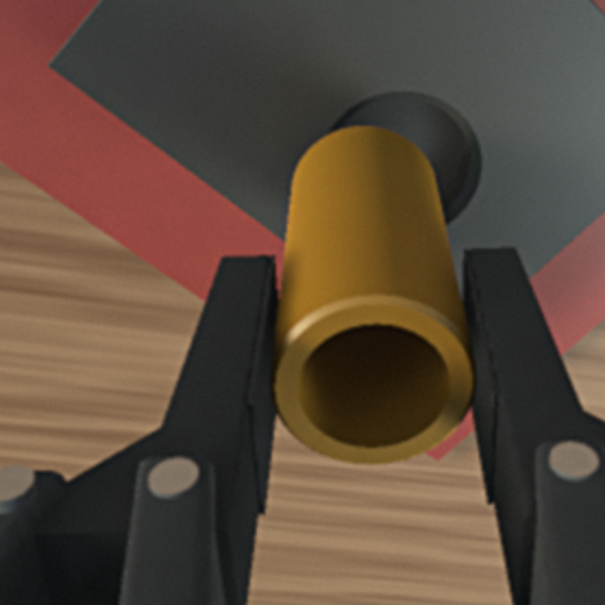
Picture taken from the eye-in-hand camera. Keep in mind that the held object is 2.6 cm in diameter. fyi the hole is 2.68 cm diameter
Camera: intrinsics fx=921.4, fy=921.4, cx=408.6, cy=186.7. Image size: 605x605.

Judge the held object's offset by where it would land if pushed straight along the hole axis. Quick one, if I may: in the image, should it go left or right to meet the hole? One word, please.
right
